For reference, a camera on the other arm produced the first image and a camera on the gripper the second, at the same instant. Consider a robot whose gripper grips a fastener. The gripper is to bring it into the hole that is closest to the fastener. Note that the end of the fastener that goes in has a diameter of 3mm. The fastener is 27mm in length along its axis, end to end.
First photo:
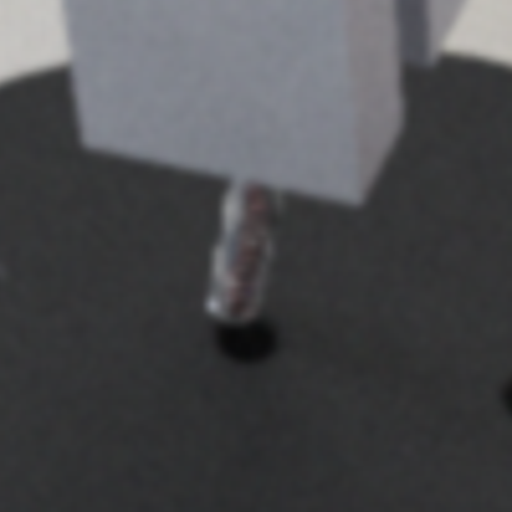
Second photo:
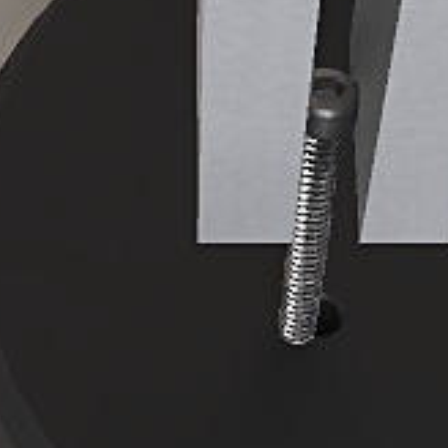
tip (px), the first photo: (233, 303)
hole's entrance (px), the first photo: (248, 336)
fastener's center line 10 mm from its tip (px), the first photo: (253, 200)
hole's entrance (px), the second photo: (318, 314)
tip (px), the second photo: (296, 330)
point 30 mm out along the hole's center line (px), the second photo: (350, 58)
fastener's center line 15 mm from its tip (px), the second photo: (312, 204)
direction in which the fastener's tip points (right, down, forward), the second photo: [-0.03, 0.70, 0.72]
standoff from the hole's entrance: 0.2 mm
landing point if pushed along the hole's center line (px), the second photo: (296, 332)
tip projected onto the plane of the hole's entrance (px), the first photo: (233, 306)

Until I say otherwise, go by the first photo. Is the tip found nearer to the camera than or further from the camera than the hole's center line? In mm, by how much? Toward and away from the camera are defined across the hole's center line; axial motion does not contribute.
2.2 mm further

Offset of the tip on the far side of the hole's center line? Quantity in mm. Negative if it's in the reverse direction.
2.2

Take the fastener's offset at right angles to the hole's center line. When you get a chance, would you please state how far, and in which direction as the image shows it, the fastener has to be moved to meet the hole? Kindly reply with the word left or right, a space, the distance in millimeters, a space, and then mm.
right 1.1 mm

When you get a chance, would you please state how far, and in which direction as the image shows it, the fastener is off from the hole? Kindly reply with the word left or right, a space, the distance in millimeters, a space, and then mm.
left 1.1 mm

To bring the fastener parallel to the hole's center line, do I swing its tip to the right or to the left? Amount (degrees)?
3° right

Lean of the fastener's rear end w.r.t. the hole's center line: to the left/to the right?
right

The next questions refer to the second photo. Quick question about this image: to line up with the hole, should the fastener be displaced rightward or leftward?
It should be displaced rightward.
